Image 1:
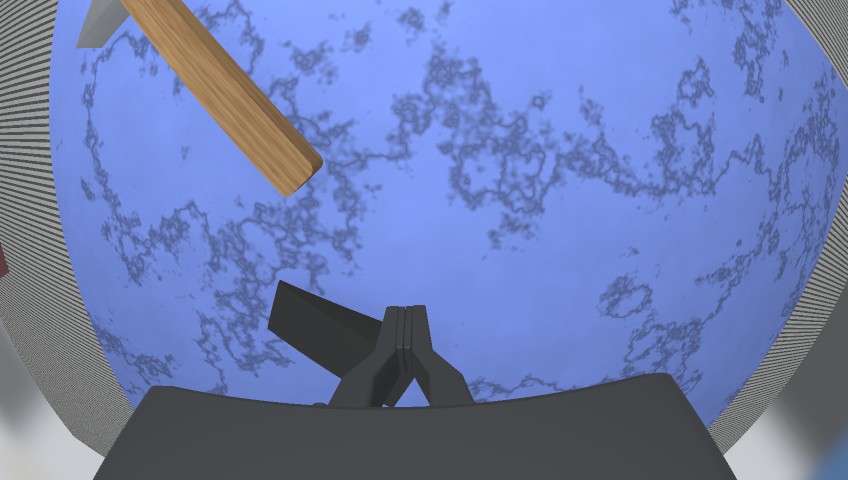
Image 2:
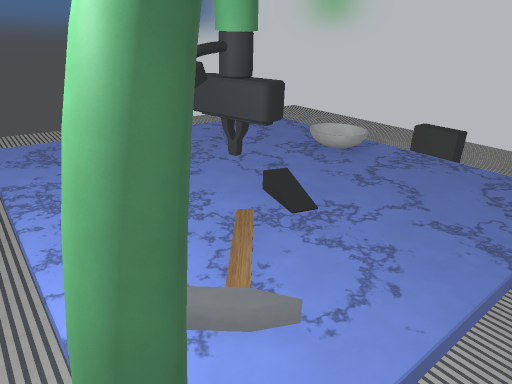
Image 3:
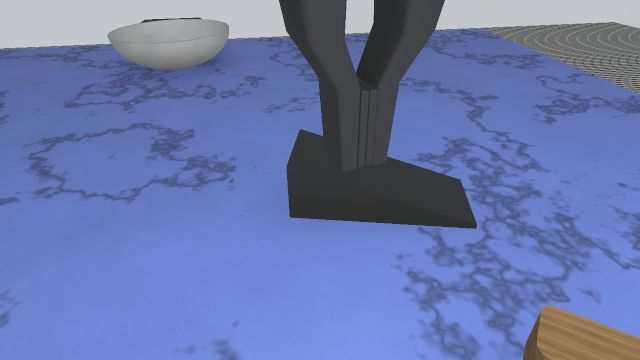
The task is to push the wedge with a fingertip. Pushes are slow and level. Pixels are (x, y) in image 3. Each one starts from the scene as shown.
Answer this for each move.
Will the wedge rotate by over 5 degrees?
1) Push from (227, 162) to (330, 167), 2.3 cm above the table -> No
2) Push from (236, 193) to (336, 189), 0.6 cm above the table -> No
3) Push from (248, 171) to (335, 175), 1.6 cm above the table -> No
